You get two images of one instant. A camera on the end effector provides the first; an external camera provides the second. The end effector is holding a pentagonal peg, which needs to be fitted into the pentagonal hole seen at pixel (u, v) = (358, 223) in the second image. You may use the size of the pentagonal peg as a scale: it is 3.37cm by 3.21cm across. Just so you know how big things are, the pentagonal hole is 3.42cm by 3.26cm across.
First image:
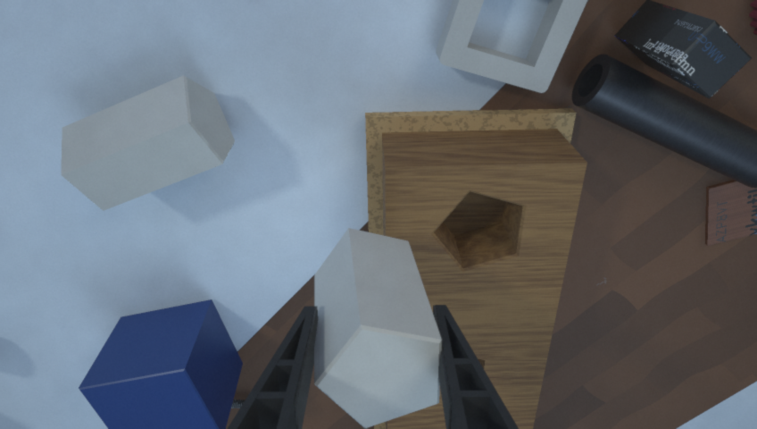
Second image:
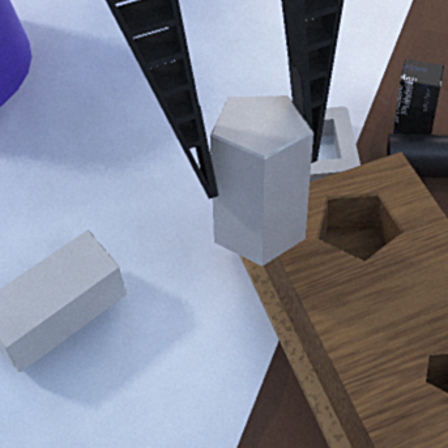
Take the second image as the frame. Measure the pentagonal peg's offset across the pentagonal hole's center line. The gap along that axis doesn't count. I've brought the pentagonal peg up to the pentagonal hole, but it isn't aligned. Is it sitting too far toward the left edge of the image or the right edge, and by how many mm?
The left edge, 38.8 mm

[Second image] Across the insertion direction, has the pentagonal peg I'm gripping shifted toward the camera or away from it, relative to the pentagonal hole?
It has shifted toward the camera.

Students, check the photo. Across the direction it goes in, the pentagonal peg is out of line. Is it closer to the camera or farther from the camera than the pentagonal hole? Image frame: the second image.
Closer

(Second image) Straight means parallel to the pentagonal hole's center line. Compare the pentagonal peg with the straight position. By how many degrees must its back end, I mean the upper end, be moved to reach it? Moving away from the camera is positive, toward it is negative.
-6.5°

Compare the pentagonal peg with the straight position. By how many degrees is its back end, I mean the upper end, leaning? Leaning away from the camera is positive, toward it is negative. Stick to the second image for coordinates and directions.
+6.5°

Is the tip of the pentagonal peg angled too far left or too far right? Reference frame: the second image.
Too far left

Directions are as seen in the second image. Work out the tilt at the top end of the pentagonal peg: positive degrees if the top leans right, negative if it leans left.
+2.2°

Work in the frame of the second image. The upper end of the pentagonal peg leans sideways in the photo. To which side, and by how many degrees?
Right, 2.2°
